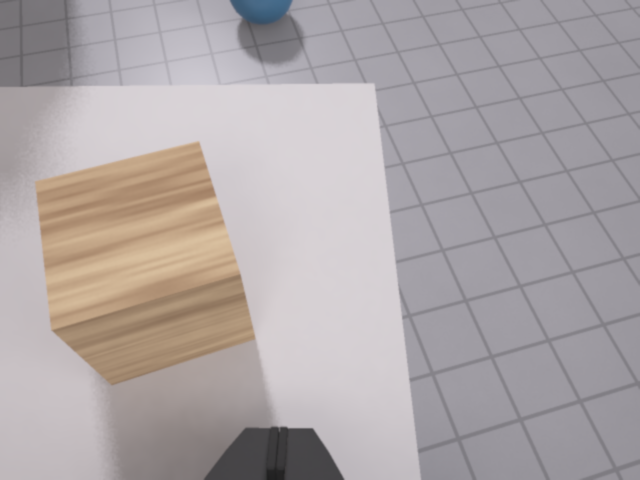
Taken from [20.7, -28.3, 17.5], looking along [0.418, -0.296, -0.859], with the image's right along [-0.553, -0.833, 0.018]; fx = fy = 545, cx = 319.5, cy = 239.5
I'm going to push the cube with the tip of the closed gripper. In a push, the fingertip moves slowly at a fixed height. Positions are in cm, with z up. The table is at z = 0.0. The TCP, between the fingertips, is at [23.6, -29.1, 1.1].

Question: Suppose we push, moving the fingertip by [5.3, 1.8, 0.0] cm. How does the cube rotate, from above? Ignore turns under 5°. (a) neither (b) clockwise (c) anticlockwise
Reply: b

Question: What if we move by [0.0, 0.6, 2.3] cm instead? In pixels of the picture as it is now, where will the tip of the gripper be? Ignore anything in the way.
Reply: [256, 445]

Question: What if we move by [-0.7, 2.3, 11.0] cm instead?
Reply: [58, 439]

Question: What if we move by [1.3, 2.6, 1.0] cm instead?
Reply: [169, 454]
